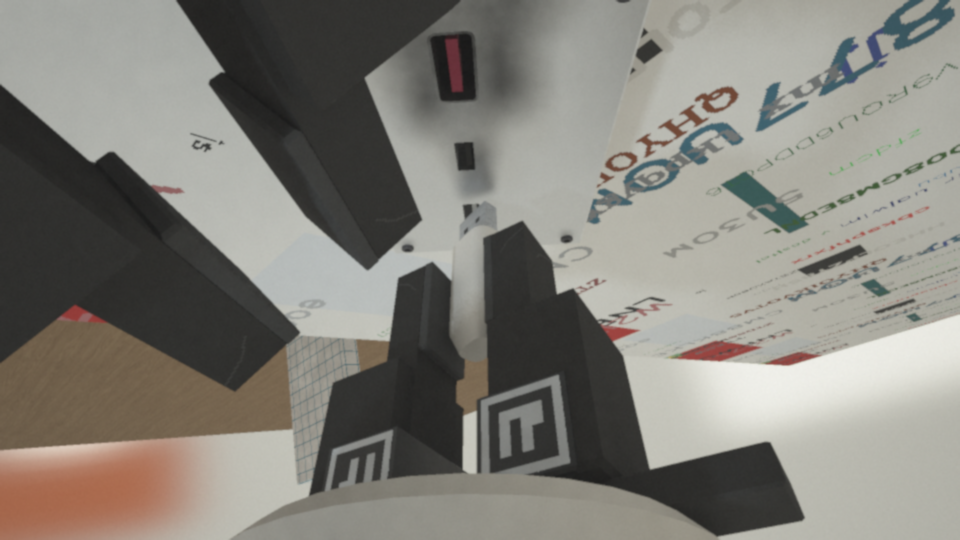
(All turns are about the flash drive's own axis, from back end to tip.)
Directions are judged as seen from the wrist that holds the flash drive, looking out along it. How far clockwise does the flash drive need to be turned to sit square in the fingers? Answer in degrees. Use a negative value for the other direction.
19

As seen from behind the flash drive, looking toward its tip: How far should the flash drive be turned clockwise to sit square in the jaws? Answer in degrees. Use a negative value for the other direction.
19

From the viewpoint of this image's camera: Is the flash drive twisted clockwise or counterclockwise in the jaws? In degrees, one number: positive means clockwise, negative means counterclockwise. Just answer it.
-19

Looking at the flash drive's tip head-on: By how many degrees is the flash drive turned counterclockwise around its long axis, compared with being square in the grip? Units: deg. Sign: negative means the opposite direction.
-19
